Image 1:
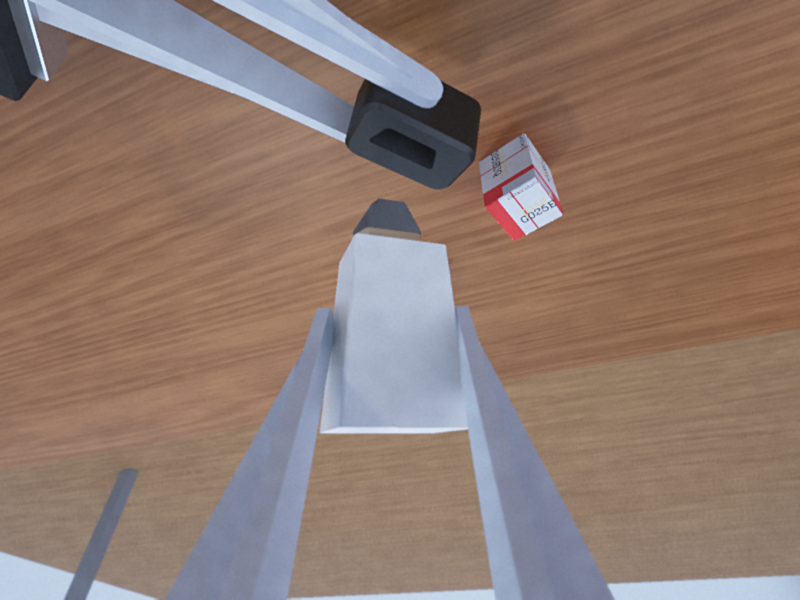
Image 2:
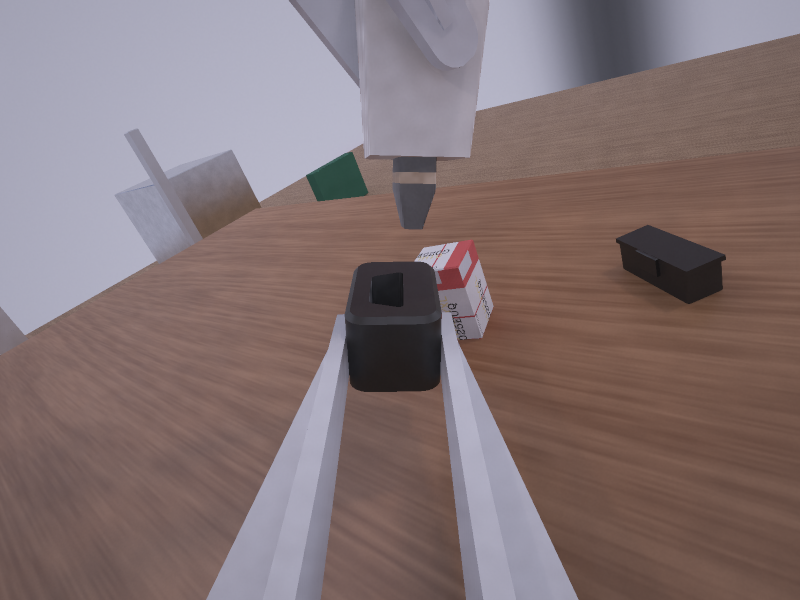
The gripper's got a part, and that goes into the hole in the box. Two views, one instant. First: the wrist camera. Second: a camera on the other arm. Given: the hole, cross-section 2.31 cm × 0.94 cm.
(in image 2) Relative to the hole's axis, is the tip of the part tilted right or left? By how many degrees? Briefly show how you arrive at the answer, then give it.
Tip at [411, 227]
30 mm back along its center line: [413, 107]
If it were straight, that would be at [410, 106]
The difference has a component of 4.5 px right
At about 4.07 px/mm, that's 4.5 / 4.07 = 1.1 mm
Its tail end leans asin(1.1 / 30) = 2° that way, so its tip points left
=> Left, 2 deg

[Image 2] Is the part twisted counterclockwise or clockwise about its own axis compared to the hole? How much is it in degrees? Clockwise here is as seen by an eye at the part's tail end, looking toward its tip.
Counterclockwise, 7 deg

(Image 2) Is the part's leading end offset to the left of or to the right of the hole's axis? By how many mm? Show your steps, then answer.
Tip at [411, 227], hole at [386, 288]
Gap along the axis ≈ 17.6 mm
Pushed straight in, it lands at [411, 287]
Its miss has a component of 24.8 px right
Scale that way ≈ 3.53 px/mm
Offset = 24.8 / 3.53 = 7.0 mm
=> Right, 7.0 mm

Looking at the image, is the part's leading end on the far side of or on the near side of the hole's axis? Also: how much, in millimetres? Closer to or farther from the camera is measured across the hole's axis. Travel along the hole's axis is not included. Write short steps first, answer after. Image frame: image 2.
Image 2: tip at [411, 227], hole at [386, 288]
Image 1: tip at [390, 203], hole at [406, 147]
Let g be the gap along the axis, d the offset away from image 2's camera, and s the offset to the right in image 2
s ≈ 7.0 mm
In image 2 it looks 16.1 mm out along the axis: 0.91 g + 0.42 d - 0.01 s = 16.1
In image 1 it looks -1.6 mm across the axis (right is positive): 0.95 d - 0.31 s = -1.6
Solving: g = 17.5 mm, d = 0.6 mm
=> Far side, 0.6 mm

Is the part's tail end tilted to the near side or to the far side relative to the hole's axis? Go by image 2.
Far side
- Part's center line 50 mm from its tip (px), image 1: [391, 358]
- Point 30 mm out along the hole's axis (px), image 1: [390, 225]
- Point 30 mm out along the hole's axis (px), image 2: [383, 181]
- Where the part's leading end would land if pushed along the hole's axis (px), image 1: [399, 160]

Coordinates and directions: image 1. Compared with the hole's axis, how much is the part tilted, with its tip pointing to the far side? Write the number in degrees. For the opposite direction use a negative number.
-6

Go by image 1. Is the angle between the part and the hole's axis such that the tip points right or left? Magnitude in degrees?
Left, 11 deg

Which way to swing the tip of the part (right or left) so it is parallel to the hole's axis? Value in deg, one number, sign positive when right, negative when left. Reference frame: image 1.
+11
